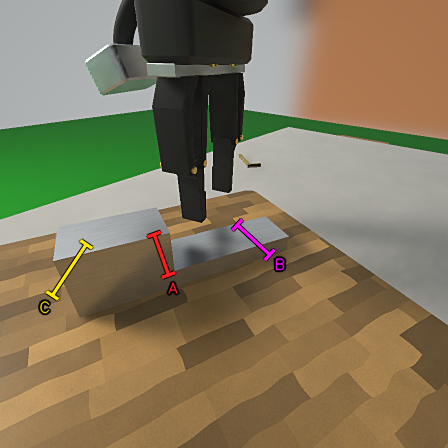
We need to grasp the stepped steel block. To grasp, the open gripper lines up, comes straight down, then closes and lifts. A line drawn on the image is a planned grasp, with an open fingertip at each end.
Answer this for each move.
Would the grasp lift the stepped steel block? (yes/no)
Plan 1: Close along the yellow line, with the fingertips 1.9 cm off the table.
no
